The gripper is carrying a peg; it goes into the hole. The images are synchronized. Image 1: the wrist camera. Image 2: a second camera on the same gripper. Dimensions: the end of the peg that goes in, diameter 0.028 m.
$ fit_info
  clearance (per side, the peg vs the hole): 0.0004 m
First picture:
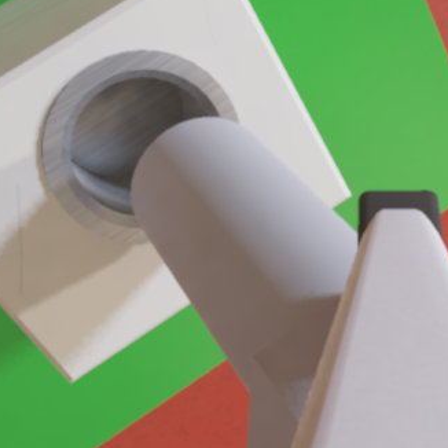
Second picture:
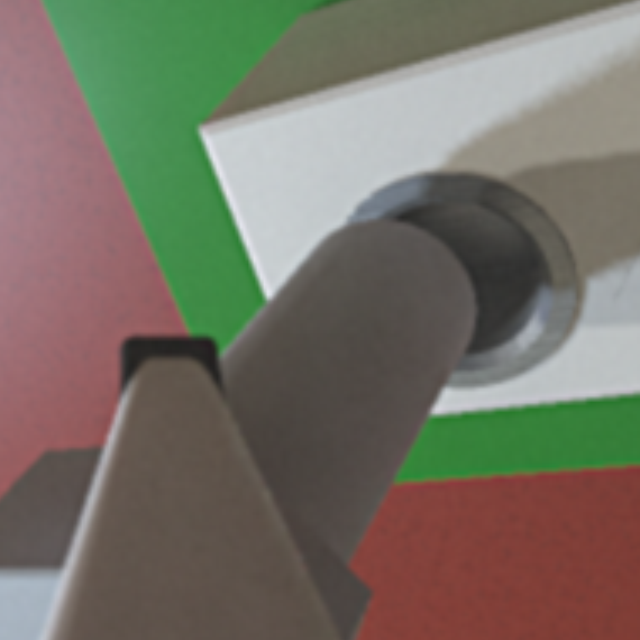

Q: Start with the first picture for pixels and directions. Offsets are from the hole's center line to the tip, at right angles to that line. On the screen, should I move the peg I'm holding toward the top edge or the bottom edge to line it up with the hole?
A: top
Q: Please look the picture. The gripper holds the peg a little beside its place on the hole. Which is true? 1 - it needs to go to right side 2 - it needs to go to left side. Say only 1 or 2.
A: 2
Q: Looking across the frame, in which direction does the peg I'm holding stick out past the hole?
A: To the right.
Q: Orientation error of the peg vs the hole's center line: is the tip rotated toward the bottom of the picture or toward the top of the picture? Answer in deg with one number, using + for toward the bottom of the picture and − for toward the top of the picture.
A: -4.3
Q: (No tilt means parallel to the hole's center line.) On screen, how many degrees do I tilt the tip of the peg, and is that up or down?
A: 4.3°, down
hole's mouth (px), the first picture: (146, 151)
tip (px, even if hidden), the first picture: (201, 184)
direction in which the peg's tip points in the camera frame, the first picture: [-0.46, -0.49, 0.74]
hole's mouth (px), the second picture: (447, 288)
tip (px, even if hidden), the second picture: (386, 301)
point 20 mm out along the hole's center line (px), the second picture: (417, 354)
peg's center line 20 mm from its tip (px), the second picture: (344, 362)
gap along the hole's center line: 13.2 mm
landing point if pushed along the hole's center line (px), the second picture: (407, 260)
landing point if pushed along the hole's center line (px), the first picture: (183, 163)
